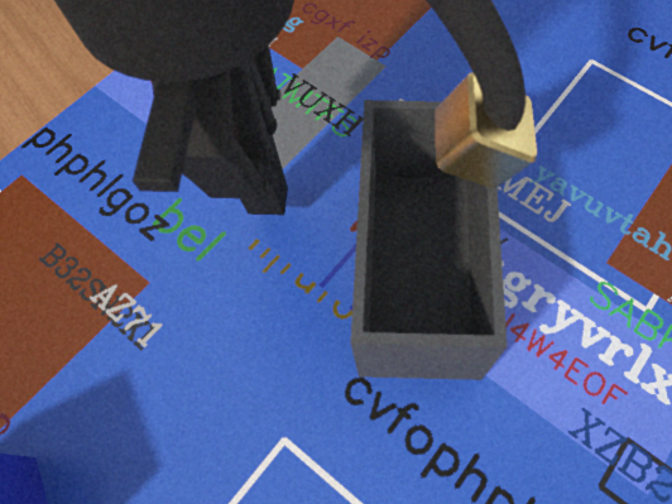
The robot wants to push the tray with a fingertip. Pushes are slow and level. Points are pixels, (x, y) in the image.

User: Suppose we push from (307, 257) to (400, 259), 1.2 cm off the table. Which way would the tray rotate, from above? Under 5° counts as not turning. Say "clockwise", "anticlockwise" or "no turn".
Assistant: no turn
